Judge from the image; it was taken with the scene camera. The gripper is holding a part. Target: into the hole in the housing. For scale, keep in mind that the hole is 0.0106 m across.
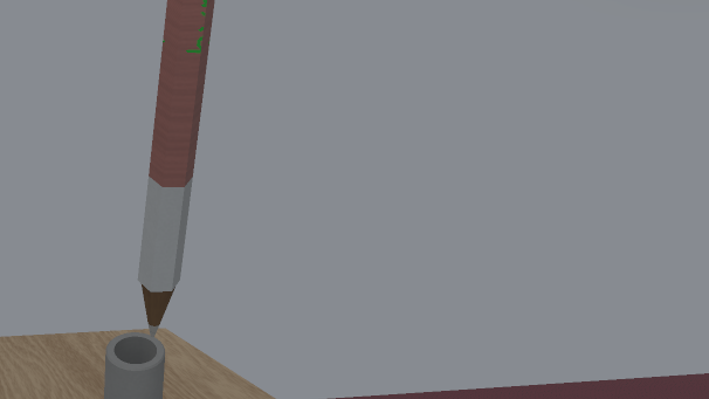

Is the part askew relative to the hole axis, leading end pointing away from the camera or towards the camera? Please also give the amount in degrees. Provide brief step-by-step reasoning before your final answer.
Leading end at x=152, y=335
50 mm back along its center line: x=172, y=164
If it were straight, that would be at x=162, y=162
The difference has a component of 1.7 px towards the camera
At about 2.34 px/mm, that's 1.7 / 2.34 = 0.7 mm
Its back end leans asin(0.7 / 50) = 1° that way, so its leading end points away from the camera
So: 1 deg away

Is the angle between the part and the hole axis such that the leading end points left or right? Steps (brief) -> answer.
Leading end at x=152, y=335
50 mm back along its center line: x=172, y=164
If it were straight, that would be at x=162, y=162
The difference has a component of 10.0 px right
At about 4.41 px/mm, that's 10.0 / 4.41 = 2.3 mm
Its back end leans asin(2.3 / 50) = 3° that way, so its leading end points left
So: left

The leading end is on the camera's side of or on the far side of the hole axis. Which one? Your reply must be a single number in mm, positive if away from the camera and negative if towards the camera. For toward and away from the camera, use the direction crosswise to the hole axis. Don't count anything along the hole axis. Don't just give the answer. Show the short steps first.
Leading end at x=152, y=335, hole at x=135, y=350
Gap along the axis ≈ 6.5 mm
Pushed straight in, it lands at x=151, y=356
Its miss has a component of 6.0 px towards the camera
Scale that way ≈ 2.62 px/mm
Offset = 6.0 / 2.62 = 2.3 mm
So: -2.3

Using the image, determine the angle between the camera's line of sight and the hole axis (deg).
51

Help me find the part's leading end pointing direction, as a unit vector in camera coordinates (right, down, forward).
[-0.12, 0.86, 0.50]

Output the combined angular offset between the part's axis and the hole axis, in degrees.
3
